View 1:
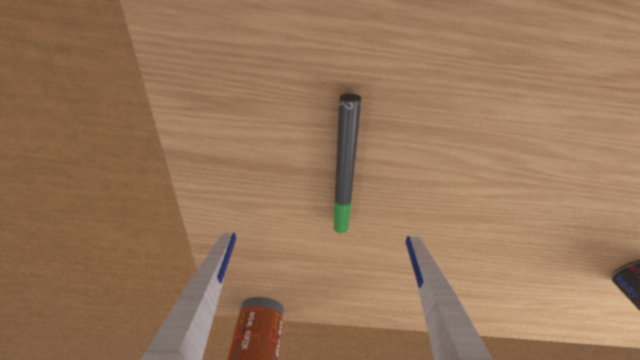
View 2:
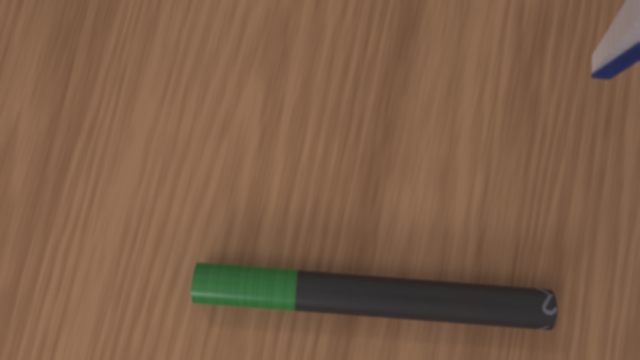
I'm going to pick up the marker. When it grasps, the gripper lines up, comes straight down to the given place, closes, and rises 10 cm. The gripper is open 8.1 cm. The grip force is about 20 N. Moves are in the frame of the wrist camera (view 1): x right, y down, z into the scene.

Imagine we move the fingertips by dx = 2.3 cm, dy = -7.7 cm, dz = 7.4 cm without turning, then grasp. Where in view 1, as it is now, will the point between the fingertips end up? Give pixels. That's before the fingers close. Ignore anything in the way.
(351, 114)

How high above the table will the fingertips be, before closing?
0.4 cm

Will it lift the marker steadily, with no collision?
Yes.

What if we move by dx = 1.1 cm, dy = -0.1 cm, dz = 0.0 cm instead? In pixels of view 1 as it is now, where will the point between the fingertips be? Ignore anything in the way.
(342, 234)

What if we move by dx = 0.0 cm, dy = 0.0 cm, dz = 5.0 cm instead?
(320, 220)

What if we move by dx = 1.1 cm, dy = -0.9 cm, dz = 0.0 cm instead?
(344, 218)

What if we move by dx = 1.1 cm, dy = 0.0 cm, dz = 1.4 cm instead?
(342, 231)

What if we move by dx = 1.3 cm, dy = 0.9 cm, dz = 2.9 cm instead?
(342, 241)

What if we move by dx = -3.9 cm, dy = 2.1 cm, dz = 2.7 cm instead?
(252, 263)
